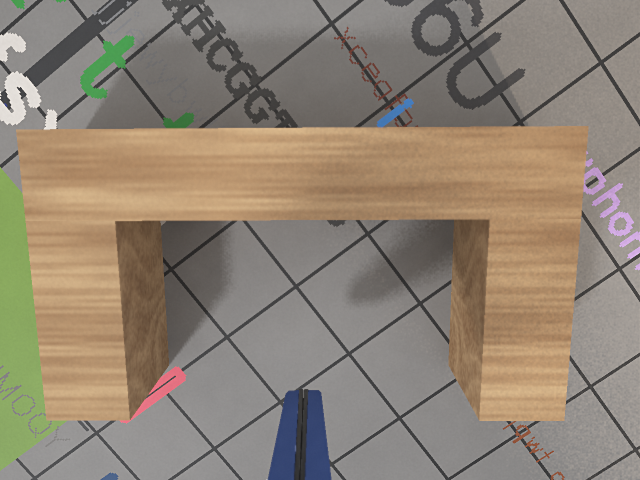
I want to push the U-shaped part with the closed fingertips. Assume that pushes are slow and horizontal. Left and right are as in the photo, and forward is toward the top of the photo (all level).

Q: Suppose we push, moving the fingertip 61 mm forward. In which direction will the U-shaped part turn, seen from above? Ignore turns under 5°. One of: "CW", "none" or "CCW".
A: none

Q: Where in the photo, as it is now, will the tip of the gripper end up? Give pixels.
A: [303, 128]

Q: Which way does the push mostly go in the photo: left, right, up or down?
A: up

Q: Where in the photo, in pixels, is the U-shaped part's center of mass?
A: [304, 230]

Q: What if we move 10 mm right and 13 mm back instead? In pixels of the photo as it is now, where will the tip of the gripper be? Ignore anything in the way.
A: [347, 448]
